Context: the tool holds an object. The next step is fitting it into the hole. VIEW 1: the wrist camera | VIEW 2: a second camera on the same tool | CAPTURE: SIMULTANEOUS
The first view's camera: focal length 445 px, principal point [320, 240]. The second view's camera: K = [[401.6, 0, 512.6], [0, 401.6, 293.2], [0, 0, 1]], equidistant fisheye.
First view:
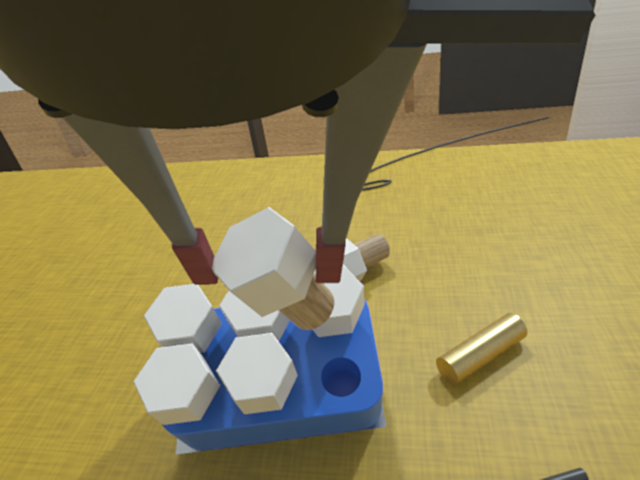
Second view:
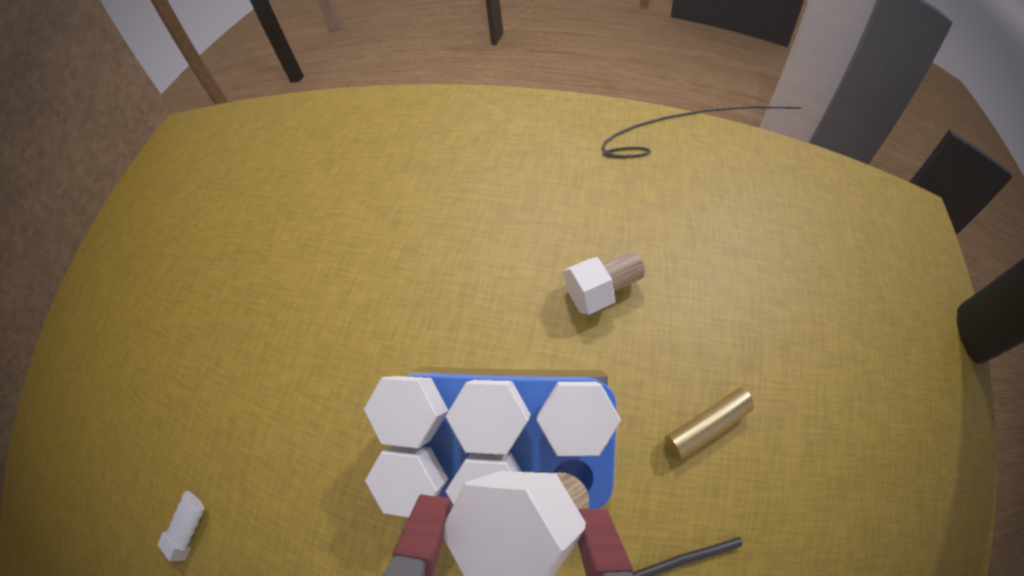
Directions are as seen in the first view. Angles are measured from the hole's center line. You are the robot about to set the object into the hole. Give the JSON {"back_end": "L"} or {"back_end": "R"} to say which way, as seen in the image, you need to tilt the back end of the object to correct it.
{"back_end": "R"}
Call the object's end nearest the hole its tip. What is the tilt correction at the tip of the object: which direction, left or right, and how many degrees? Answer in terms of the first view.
Left, 21°
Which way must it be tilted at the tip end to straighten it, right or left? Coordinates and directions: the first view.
left
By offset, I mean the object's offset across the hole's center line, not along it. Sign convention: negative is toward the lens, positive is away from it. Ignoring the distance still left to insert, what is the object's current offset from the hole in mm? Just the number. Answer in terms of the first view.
9.5
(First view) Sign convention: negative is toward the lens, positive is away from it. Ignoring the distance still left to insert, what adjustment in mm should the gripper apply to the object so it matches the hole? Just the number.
-9.5
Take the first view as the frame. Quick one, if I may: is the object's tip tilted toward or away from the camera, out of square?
Toward
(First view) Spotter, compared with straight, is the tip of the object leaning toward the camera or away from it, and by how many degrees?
Toward the camera, 6°
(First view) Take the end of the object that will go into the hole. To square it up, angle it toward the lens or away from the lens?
Away from the lens
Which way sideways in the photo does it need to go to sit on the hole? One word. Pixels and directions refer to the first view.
right
